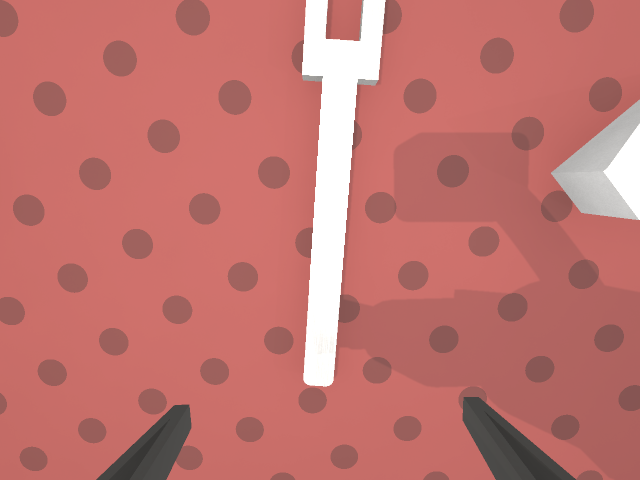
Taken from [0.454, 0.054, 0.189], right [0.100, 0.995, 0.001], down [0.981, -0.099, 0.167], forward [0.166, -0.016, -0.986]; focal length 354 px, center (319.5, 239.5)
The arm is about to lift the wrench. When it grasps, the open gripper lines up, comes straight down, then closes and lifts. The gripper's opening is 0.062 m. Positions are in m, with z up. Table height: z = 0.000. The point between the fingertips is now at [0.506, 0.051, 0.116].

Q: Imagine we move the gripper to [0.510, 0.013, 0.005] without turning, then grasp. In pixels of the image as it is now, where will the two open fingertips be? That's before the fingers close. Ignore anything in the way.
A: [196, 293] and [310, 290]

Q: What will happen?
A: A finger hits the wrench on the way in.

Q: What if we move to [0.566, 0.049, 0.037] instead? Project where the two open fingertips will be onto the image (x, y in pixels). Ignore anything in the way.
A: [267, 419] and [397, 415]

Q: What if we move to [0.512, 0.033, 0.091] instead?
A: [165, 382] and [370, 376]

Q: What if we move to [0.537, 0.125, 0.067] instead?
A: [444, 385] and [609, 381]

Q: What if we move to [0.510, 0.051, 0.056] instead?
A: [246, 326] and [402, 322]
